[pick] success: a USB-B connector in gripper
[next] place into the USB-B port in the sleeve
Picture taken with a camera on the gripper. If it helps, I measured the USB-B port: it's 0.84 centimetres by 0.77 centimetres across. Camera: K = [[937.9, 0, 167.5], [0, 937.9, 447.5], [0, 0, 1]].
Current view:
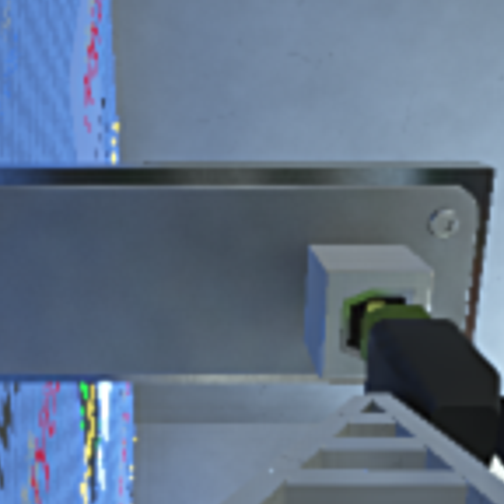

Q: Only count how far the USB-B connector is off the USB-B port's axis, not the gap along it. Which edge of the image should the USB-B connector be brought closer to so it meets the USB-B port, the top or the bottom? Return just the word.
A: bottom
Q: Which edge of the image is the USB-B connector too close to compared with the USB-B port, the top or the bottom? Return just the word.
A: top
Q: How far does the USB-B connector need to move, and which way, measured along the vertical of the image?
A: 1.6 mm toward the bottom
